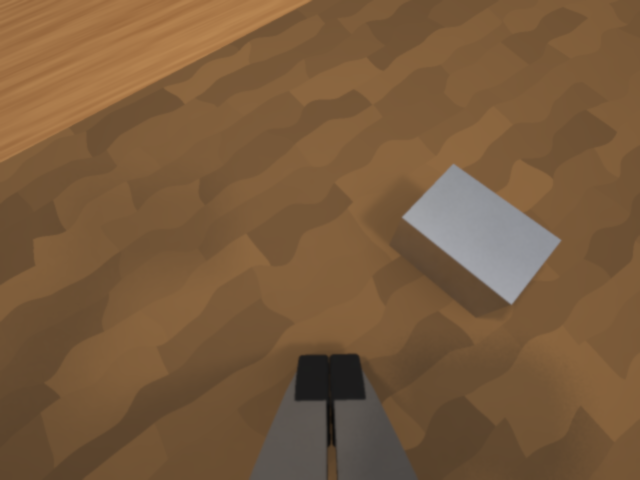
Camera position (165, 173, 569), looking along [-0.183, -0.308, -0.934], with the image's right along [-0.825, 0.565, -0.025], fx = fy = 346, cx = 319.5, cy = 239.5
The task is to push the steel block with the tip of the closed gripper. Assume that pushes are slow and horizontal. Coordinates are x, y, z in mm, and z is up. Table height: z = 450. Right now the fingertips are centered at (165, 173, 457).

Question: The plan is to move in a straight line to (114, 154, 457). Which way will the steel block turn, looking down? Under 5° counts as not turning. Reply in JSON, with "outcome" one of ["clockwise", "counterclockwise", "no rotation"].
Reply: {"outcome": "clockwise"}

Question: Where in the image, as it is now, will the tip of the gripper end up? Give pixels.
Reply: (419, 237)

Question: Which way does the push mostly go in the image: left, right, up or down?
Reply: up

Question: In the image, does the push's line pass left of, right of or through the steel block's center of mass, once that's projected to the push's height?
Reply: Left of it

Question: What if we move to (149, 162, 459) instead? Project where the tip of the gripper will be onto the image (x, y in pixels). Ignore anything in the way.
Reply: (352, 313)

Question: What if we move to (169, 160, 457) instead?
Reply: (295, 343)
